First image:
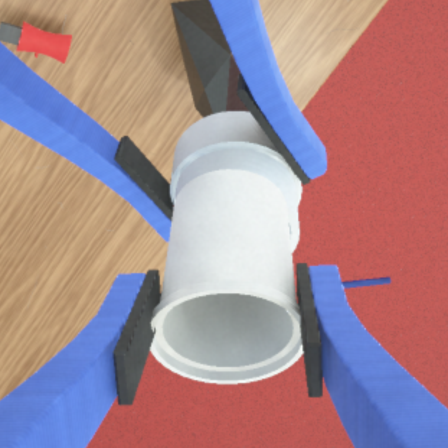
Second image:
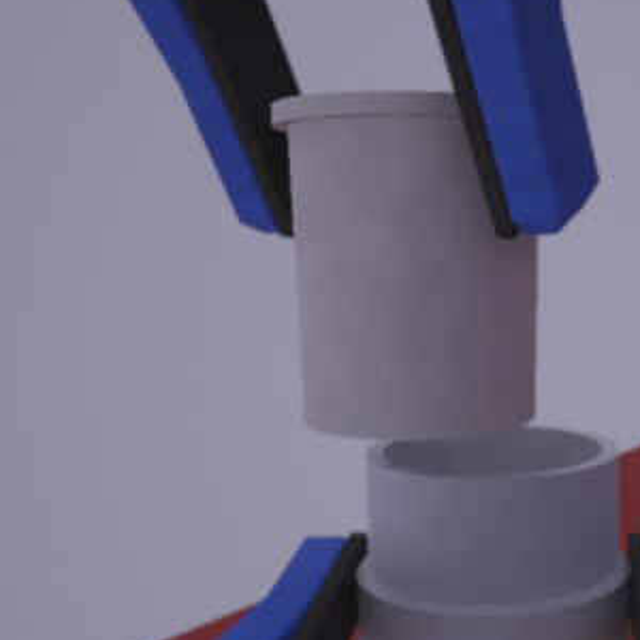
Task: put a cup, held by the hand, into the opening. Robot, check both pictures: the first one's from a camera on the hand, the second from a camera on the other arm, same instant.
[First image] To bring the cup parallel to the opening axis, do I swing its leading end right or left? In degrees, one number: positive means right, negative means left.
0

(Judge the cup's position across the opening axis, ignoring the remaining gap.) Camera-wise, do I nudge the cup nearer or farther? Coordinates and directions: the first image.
farther

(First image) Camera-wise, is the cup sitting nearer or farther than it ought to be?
nearer
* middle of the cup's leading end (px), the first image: (230, 211)
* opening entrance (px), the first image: (235, 235)
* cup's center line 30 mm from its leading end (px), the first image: (228, 328)
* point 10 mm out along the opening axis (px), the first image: (235, 267)
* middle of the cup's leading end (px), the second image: (421, 416)
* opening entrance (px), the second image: (493, 448)
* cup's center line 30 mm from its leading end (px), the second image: (416, 134)
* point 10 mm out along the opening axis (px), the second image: (492, 366)
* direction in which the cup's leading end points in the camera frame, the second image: [0.00, 0.99, 0.13]
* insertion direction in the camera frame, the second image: [0.00, 0.99, 0.13]
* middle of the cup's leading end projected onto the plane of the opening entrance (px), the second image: (422, 472)
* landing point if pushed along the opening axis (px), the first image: (231, 192)
